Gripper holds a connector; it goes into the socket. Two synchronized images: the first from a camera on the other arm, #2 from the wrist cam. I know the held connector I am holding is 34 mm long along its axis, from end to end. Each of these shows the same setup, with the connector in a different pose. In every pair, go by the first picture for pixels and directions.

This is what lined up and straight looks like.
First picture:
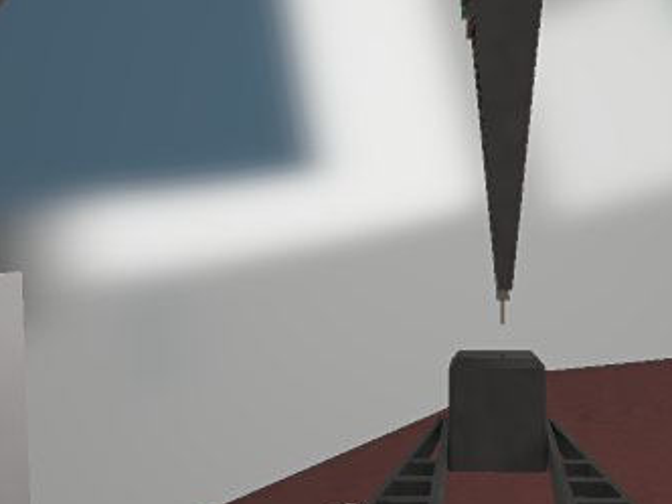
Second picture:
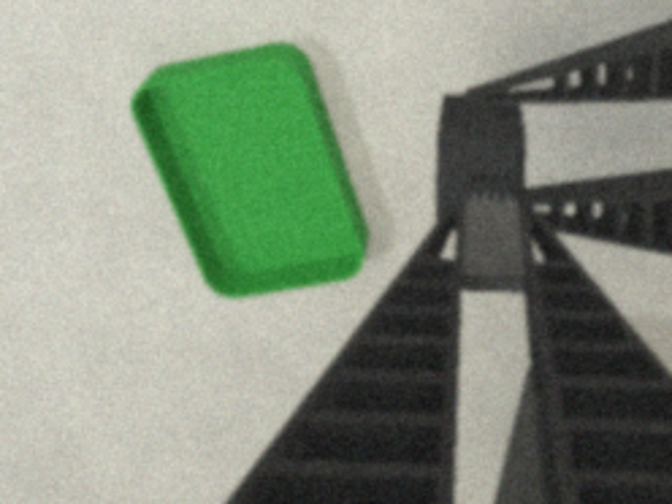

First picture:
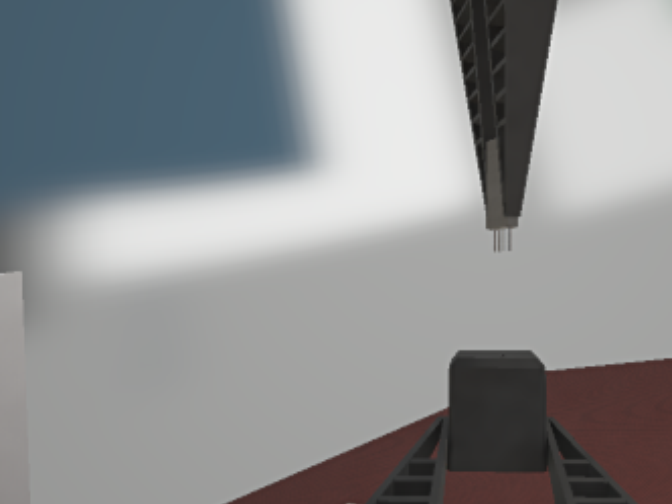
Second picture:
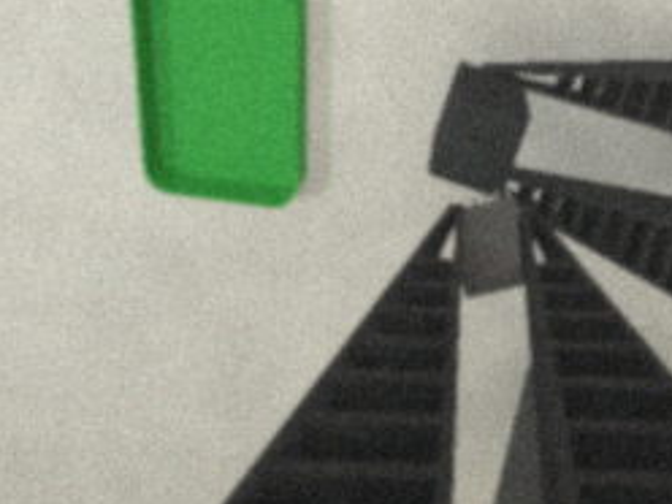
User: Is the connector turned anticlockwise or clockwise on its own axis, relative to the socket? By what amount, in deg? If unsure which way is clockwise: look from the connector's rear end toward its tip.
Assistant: 33° anticlockwise
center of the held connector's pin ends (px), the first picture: (501, 251)

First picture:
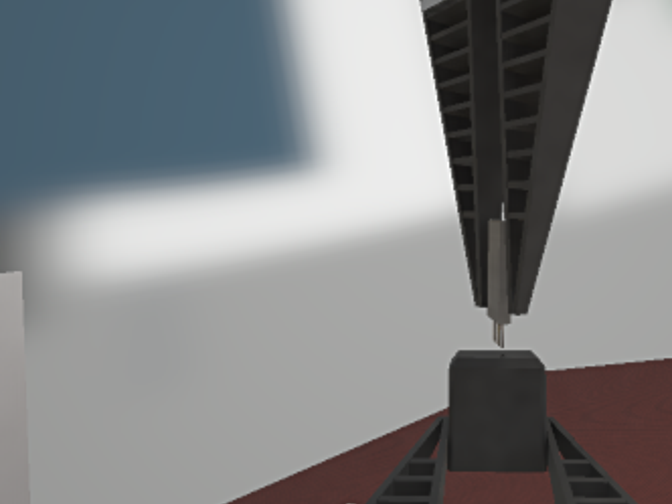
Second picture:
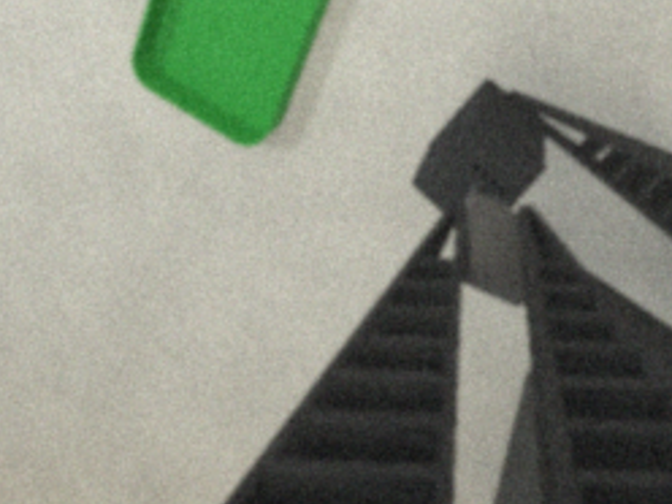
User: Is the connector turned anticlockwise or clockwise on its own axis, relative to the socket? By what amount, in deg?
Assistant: 15° anticlockwise
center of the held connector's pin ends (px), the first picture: (497, 344)

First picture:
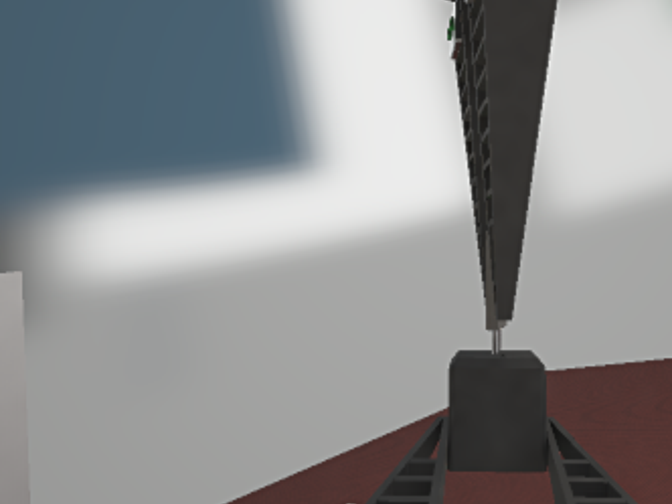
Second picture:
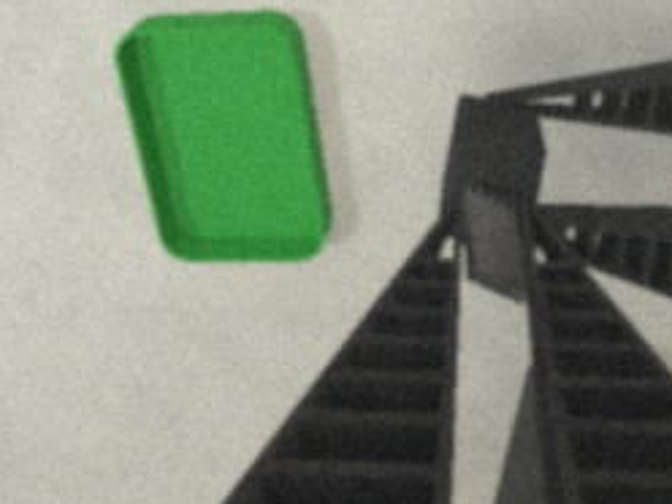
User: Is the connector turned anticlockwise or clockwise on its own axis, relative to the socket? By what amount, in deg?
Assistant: 16° clockwise
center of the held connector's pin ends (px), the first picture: (496, 351)

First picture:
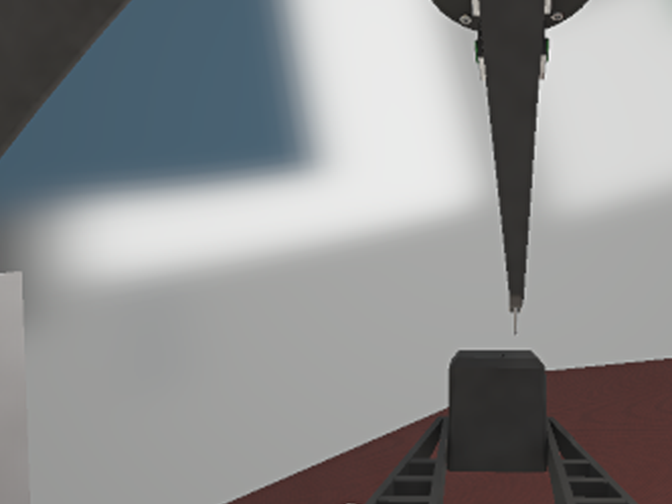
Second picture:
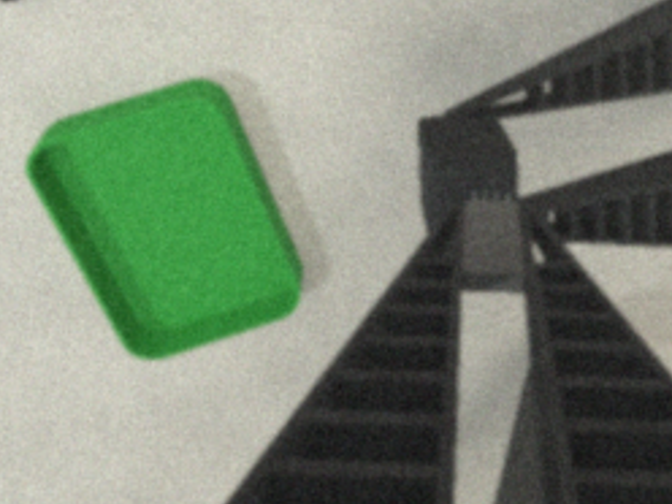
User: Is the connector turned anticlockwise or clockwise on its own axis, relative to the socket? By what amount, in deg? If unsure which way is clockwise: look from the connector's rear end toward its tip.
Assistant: 4° clockwise
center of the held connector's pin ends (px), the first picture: (515, 333)

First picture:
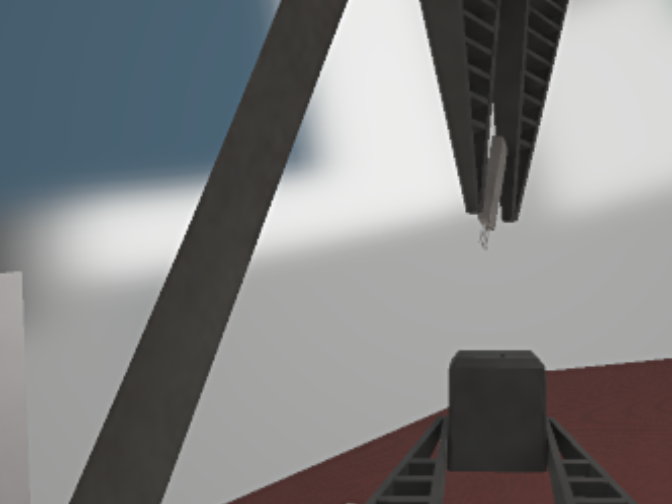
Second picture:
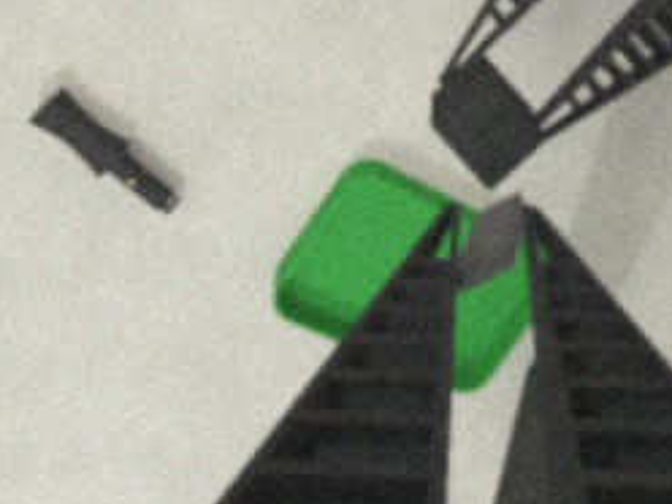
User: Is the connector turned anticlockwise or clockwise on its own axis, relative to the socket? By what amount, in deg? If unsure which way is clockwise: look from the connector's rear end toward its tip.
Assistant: 11° clockwise
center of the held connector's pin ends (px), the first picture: (482, 246)
